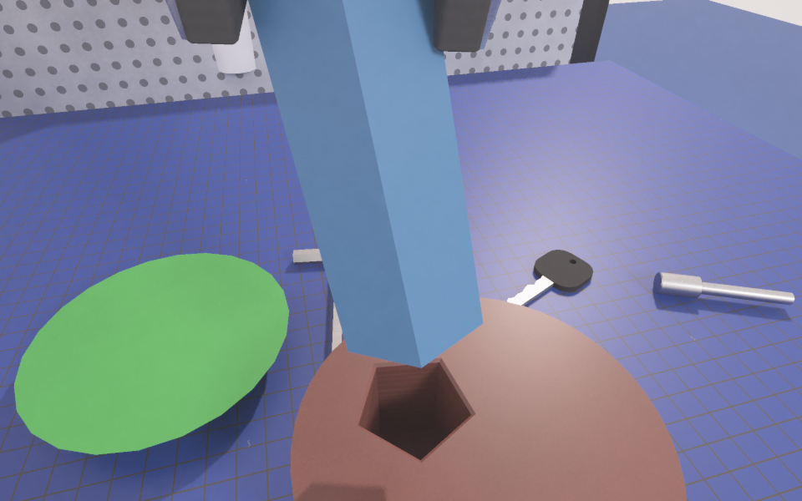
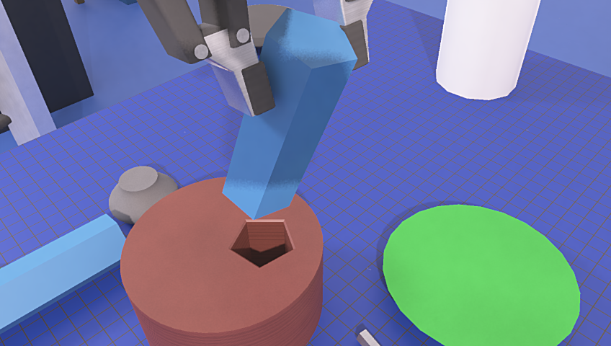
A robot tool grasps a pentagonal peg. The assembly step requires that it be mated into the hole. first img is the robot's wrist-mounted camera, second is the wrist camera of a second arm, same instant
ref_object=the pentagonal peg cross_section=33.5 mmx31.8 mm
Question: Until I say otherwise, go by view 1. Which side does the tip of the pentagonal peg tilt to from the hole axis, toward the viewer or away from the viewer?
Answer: toward

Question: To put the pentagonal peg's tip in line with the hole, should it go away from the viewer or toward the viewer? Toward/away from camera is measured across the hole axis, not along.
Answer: away

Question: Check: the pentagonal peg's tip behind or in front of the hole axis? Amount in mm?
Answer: in front, 1.1 mm
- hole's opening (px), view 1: (413, 401)
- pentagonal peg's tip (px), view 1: (413, 325)
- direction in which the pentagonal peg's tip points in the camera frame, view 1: [0.19, 0.91, 0.38]
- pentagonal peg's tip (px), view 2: (257, 190)
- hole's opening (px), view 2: (262, 240)
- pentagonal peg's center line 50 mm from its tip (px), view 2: (282, 121)
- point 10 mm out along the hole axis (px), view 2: (261, 227)
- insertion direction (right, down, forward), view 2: [0.02, 0.75, 0.66]
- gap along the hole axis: 35.6 mm
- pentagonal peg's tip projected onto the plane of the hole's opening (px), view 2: (262, 238)
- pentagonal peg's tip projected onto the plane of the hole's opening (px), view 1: (411, 404)

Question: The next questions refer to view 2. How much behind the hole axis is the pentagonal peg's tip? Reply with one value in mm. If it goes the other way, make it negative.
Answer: 1.2
